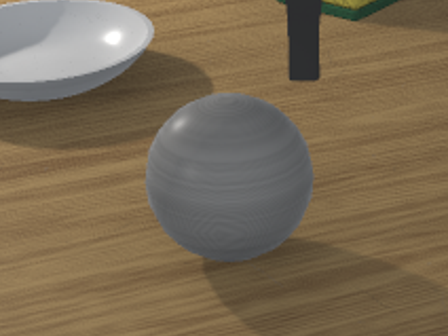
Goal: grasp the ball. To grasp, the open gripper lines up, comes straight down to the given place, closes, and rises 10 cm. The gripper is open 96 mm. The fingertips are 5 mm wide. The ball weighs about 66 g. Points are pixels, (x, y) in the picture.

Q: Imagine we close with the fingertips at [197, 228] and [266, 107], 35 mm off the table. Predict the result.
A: It's held firmly, and lifts cleanly.
